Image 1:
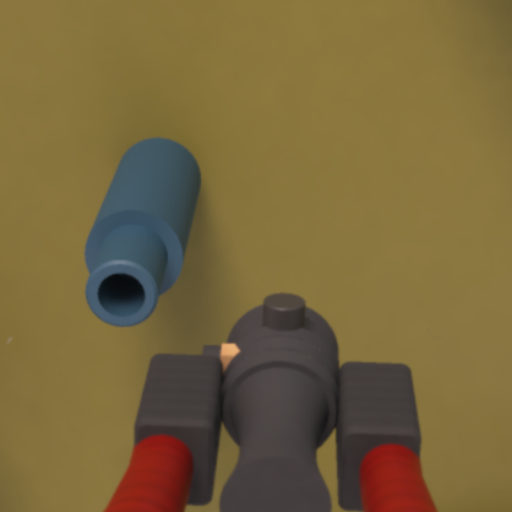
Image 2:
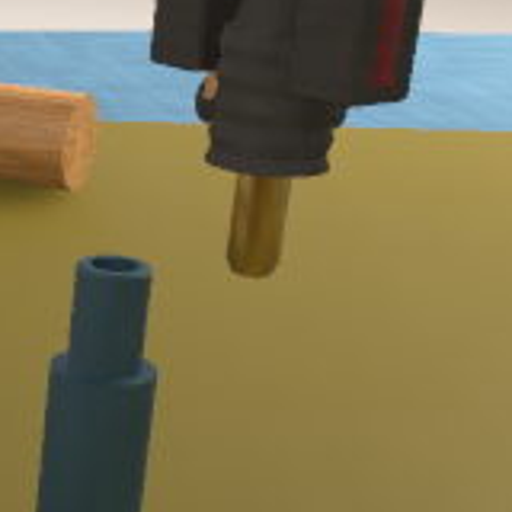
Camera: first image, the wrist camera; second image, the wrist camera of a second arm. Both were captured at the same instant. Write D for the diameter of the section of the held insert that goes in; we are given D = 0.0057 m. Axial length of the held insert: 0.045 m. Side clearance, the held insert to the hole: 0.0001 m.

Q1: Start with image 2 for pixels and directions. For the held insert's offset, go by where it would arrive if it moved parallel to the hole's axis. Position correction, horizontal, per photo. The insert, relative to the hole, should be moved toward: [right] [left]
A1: Left
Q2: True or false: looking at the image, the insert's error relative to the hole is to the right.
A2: True
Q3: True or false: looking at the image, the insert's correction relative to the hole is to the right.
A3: False
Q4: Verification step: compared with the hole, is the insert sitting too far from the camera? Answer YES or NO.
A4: NO
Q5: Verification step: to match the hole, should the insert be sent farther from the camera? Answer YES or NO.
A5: YES
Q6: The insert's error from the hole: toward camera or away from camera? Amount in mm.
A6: Toward camera, 14 mm.
